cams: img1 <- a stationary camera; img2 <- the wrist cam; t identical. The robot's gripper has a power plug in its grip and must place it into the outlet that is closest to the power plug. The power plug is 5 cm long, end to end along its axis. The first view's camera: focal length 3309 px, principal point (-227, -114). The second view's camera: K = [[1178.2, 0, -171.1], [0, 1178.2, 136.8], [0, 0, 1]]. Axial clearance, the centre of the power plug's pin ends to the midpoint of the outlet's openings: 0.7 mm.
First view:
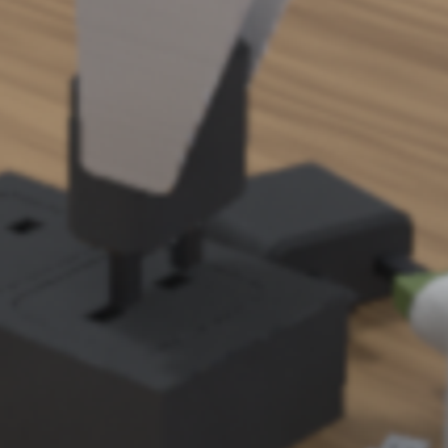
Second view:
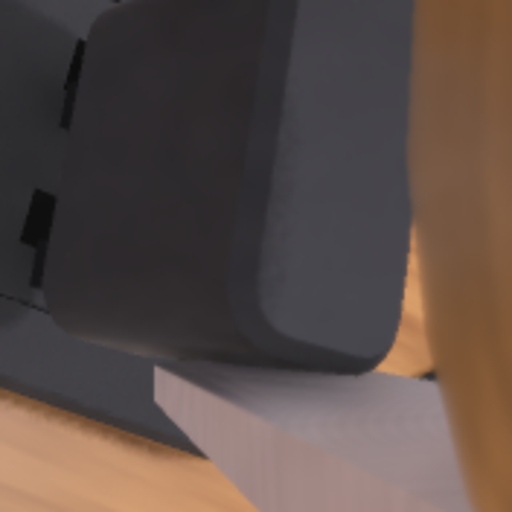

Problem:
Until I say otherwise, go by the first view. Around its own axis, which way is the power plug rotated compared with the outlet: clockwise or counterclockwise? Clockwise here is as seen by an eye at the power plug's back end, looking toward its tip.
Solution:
counterclockwise
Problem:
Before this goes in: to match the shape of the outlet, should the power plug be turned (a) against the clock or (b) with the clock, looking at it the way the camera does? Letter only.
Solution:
b
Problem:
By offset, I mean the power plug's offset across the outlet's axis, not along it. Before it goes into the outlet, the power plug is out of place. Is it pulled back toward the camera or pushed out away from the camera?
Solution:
Pushed out
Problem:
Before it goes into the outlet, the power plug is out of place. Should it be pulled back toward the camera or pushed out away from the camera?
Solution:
Pulled back
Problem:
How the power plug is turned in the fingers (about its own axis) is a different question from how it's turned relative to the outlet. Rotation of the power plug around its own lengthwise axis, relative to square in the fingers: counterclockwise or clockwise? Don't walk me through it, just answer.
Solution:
clockwise
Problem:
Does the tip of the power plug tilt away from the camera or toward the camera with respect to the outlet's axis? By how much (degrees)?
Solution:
away, 2 degrees
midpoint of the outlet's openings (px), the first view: (138, 297)
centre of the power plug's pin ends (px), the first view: (155, 284)
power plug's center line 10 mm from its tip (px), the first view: (156, 240)
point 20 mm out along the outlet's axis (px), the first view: (141, 206)
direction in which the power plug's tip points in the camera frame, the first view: [0.02, 0.94, 0.35]
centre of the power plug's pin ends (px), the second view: (59, 187)
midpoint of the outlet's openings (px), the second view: (65, 144)
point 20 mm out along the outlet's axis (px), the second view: (159, 134)
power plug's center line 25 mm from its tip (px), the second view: (179, 171)
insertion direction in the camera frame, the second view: [-0.38, 0.07, 0.92]
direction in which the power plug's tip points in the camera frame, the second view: [-0.37, 0.11, 0.92]
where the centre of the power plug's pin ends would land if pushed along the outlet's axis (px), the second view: (56, 187)
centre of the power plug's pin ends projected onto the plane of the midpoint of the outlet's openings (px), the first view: (155, 288)
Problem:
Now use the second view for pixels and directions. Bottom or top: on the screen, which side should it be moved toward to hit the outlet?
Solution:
top
